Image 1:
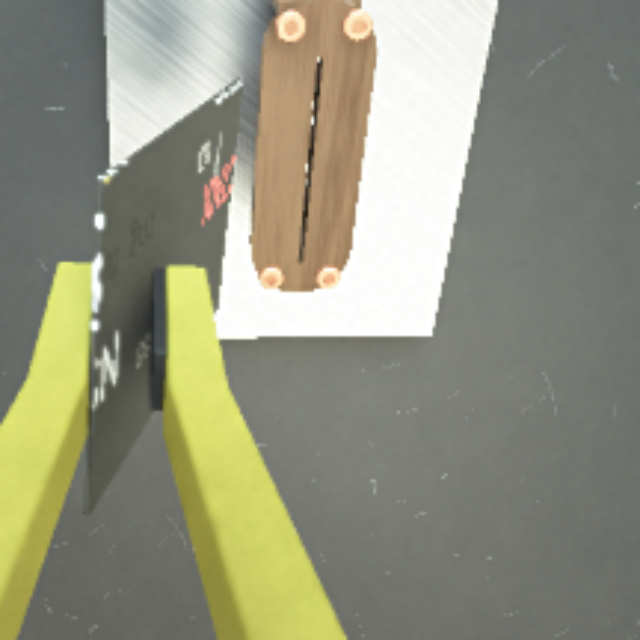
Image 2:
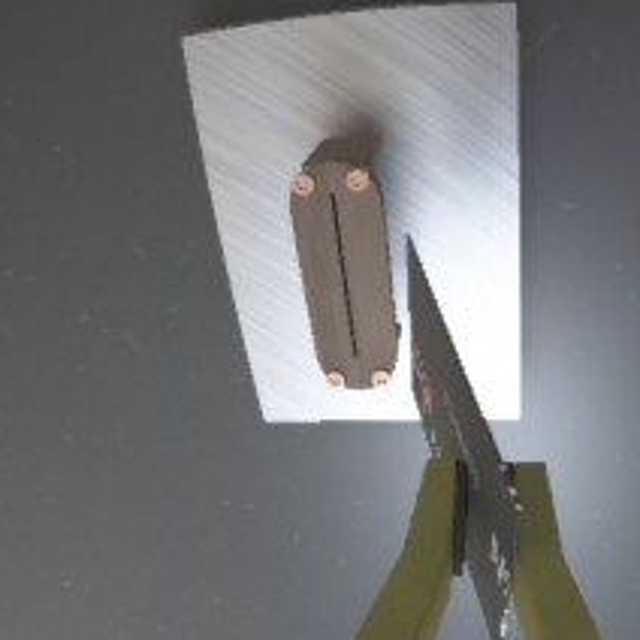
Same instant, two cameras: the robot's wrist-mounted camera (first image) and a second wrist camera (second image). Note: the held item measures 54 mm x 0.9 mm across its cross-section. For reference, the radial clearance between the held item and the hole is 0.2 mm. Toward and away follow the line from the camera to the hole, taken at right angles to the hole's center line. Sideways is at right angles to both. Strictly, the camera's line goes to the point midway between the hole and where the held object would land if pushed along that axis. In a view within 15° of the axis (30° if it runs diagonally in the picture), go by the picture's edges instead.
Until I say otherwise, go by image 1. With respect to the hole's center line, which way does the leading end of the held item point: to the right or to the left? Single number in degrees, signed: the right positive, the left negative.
14
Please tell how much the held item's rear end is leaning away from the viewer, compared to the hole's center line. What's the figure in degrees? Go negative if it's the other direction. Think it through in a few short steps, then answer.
Leading end at [228, 198]
50 mm back along its center line: [165, 275]
If it were straight, that would be at [250, 321]
The difference has a component of 57.9 px toward the viewer
At about 4.78 px/mm, that's 57.9 / 4.78 = 12.1 mm
Its rear end leans asin(12.1 / 50) = 14° that way, so its leading end points away from the viewer
Answer: -14
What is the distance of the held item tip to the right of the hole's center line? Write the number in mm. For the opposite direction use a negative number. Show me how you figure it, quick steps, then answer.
Leading end at [228, 198], hole at [309, 167]
Gap along the axis ≈ 21.6 mm
Pushed straight in, it lands at [222, 160]
Its miss has a component of 82.3 px to the left
Scale that way ≈ 4.13 px/mm
Offset = 82.3 / 4.13 = 19.9 mm
Answer: -19.9
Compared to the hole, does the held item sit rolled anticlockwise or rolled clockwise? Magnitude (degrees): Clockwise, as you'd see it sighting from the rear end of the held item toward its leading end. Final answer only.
clockwise, 3°
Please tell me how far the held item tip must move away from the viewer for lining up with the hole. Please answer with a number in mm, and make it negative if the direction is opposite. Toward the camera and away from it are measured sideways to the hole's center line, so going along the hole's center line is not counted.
8.7
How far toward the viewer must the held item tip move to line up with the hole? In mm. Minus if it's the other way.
-8.7
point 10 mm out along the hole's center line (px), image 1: [316, 184]
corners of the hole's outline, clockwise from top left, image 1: [317, 62], [322, 62], [303, 260], [298, 260]
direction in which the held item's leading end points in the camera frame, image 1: [0.33, -0.38, 0.86]
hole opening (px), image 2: [344, 279]
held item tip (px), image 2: [410, 320]
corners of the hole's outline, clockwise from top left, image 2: [330, 196], [335, 196], [357, 354], [353, 354]
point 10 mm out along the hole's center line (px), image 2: [337, 295]
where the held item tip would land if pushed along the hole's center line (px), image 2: [418, 283]
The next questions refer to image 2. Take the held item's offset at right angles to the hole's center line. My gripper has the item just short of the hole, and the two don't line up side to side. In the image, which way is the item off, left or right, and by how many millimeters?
Right, 20.9 mm
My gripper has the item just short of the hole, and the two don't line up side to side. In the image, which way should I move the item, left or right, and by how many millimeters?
Left, 20.9 mm
